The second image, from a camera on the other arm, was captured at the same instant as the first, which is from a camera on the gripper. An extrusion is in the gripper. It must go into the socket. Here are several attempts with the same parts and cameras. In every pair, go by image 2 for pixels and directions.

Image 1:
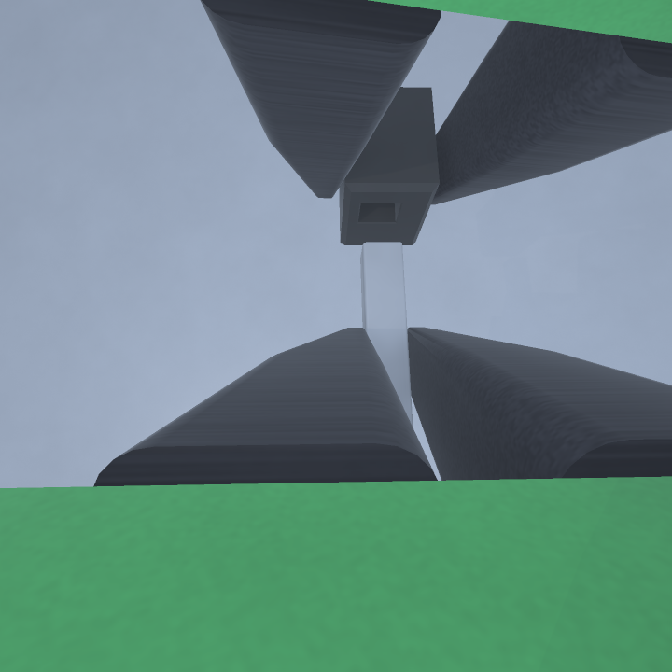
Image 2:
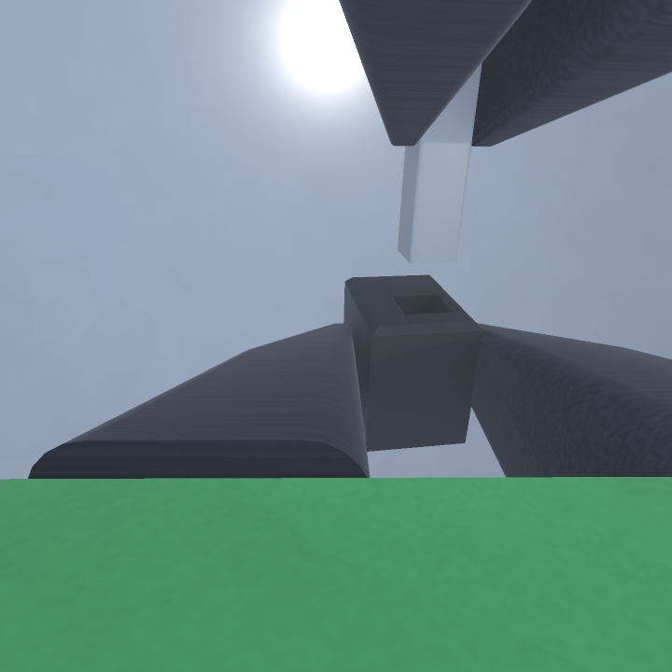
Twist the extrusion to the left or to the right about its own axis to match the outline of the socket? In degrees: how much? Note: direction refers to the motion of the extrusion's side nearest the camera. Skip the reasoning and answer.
0 degrees

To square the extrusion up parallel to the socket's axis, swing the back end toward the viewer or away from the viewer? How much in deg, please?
0 degrees

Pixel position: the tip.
(425,255)

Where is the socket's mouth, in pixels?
(421,303)

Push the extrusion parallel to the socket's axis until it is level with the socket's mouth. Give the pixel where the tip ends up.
(421,303)

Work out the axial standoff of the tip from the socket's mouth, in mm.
10.9

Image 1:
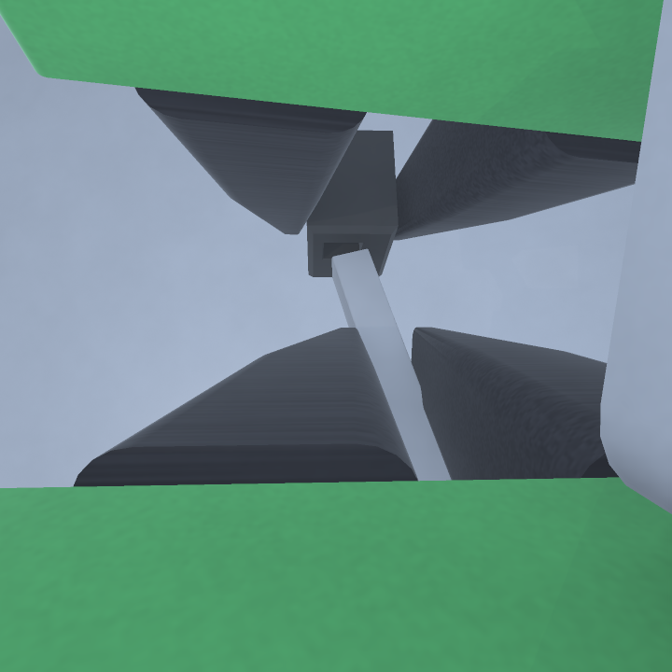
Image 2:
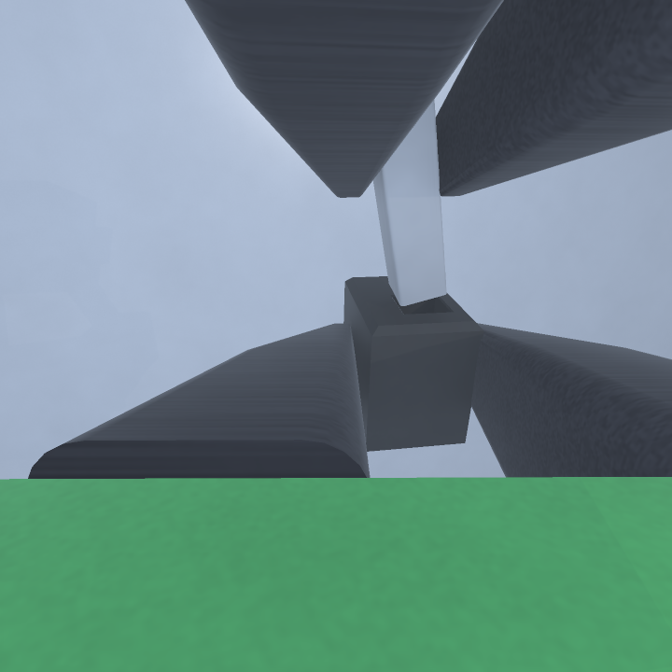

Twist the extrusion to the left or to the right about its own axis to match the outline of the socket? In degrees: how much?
1 degree left

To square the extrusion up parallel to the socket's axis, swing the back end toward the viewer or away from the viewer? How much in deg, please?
16 degrees away

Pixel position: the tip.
(416,287)

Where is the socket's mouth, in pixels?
(421,303)

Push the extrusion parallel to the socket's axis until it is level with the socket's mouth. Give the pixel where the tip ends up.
(415,306)

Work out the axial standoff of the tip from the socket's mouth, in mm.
4.3
